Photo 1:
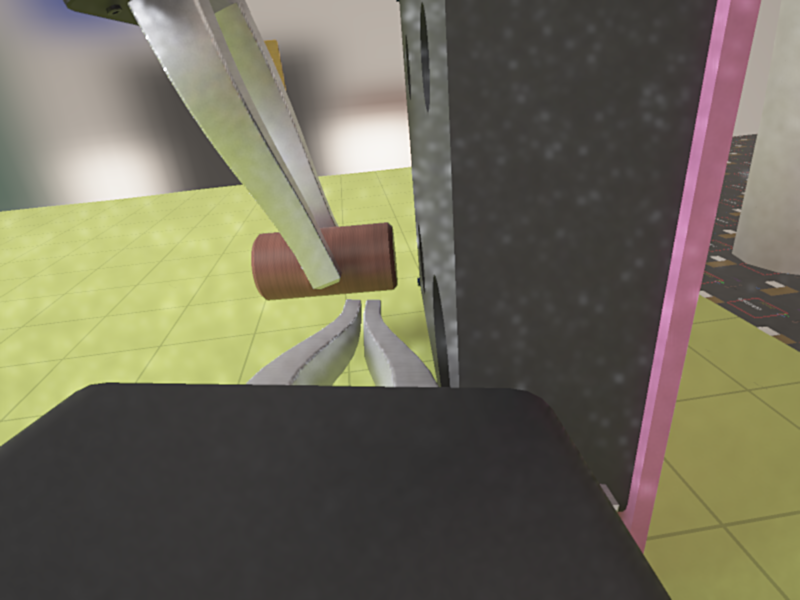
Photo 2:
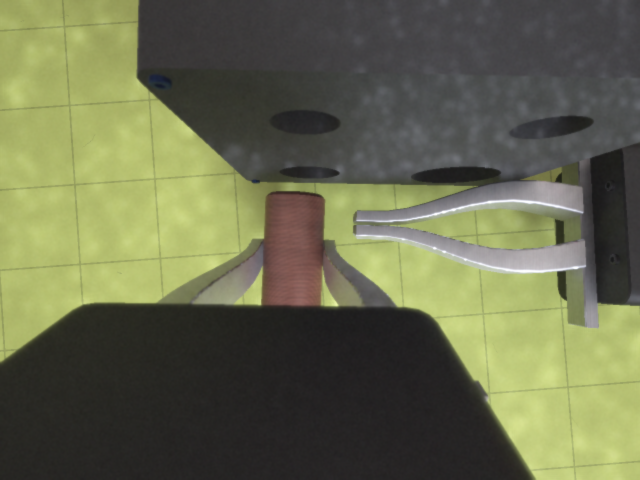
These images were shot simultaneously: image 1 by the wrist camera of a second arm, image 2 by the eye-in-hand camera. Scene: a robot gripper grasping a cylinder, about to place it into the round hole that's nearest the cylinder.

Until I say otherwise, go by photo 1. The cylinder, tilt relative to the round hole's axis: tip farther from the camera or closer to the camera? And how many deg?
Closer, 1°
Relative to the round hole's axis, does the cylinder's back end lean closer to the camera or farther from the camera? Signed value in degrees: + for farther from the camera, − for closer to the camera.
+1
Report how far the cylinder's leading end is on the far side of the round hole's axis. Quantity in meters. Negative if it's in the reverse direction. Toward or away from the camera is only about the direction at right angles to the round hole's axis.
+0.0067
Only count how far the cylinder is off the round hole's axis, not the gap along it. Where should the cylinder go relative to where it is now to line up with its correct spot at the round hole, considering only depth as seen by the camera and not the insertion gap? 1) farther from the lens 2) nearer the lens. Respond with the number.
2
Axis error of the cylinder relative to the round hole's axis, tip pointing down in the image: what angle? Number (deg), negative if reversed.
0
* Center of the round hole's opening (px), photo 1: (421, 259)
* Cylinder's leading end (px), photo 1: (395, 255)
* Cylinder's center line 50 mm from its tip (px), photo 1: (287, 265)
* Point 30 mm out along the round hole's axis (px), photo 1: (354, 265)
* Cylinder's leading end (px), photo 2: (295, 194)
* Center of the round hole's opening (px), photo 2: (309, 173)
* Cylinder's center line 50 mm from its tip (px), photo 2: (291, 290)
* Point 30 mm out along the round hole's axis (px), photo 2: (308, 230)
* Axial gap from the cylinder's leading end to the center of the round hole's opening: 0.0116 m
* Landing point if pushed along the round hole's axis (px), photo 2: (296, 172)
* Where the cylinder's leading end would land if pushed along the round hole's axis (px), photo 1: (420, 253)
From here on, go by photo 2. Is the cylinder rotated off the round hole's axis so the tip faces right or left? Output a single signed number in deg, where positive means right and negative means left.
+1
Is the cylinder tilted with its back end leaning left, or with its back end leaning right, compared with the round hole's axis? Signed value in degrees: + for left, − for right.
+1
